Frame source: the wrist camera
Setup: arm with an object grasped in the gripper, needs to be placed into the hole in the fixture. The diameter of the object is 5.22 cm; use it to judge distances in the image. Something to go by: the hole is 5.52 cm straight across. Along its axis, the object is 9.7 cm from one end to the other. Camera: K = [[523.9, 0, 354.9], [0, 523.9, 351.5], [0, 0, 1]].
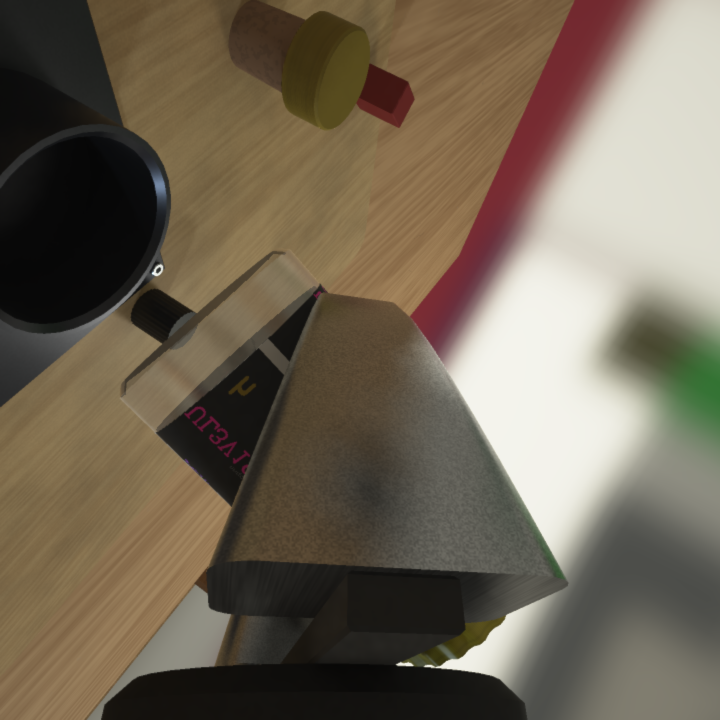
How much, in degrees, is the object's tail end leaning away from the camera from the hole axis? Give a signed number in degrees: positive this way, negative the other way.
25
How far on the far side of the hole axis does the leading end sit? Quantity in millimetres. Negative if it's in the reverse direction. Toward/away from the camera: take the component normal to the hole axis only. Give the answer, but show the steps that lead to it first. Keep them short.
Leading end at [202, 315], hole at [86, 239]
Gap along the axis ≈ 45.4 mm
Pushed straight in, it lands at [64, 227]
Its miss has a component of 25.6 px towards the camera
Scale that way ≈ 2.88 px/mm
Offset = 25.6 / 2.88 = 8.9 mm
Final answer: -8.9
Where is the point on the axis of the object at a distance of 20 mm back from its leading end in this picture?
[259, 376]
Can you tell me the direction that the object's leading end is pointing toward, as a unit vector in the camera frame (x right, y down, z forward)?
[-0.65, -0.73, -0.20]
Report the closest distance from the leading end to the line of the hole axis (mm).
8.9 mm
